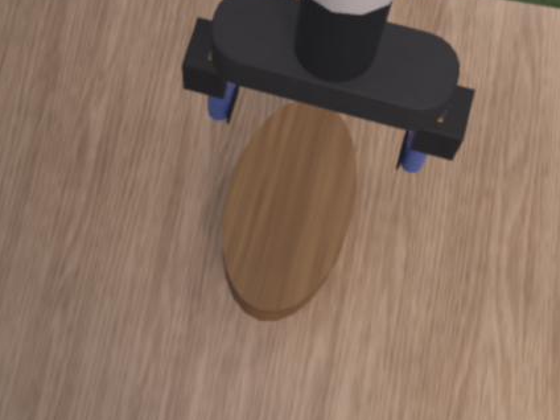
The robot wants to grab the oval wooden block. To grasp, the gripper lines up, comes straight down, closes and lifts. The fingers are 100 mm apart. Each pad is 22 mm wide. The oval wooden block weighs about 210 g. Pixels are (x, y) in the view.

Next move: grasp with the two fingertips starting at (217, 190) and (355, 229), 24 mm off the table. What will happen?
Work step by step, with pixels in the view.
Way in: clear.
The fingers overlap it by 9 mm from their tips.
Width at the pads: 87 mm
Once gripped, the pads press on it head-on.
Weight: about 210 g
Center of mass: (288, 208), 4 mm horizontally from the middle of where it's gripped
The pads can hold that.
Answer: It's held firmly, and lifts cleanly.
